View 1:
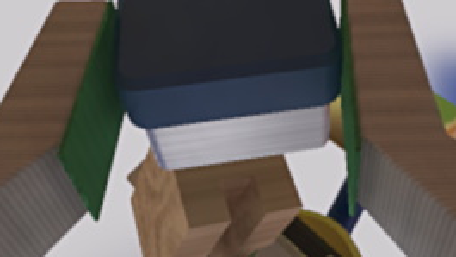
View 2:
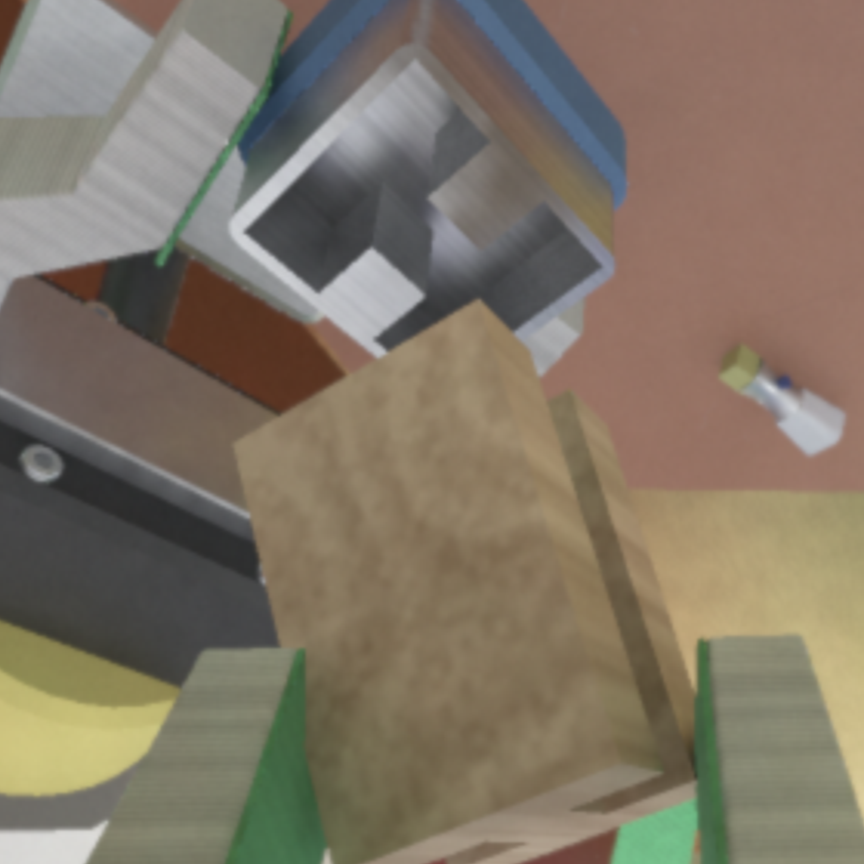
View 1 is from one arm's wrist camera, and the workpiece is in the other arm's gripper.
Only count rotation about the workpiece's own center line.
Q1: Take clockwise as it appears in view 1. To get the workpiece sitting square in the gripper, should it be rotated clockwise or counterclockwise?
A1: Counterclockwise
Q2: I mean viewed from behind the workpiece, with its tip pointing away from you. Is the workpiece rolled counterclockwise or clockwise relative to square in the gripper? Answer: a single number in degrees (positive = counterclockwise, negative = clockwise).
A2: 22
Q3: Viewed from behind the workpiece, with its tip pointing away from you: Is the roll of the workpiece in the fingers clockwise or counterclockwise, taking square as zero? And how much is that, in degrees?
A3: 22° counterclockwise
